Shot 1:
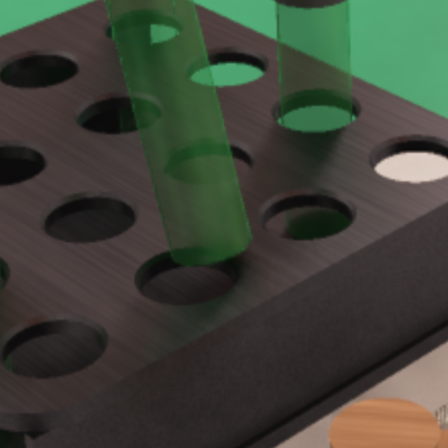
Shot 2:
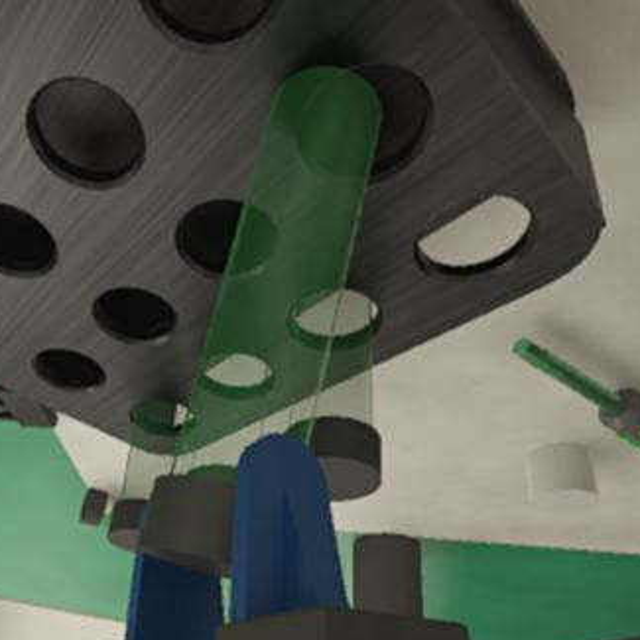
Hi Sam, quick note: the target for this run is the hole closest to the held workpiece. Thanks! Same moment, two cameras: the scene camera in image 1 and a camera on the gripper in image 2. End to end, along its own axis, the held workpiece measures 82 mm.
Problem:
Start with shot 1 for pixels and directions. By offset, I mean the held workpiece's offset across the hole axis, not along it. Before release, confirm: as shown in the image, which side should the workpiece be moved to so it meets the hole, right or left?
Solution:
Left
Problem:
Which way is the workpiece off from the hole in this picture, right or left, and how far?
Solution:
Right, 6.3 mm
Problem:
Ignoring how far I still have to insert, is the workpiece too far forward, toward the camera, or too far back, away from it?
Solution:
It's too far back.
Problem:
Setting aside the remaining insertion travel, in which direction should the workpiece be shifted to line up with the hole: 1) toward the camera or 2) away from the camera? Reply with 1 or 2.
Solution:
1
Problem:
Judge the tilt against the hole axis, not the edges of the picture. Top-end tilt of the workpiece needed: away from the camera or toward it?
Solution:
The top end needs tilting 10° toward the camera.
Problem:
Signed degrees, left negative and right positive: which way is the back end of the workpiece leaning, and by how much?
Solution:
-9°
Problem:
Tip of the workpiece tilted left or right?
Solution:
Right
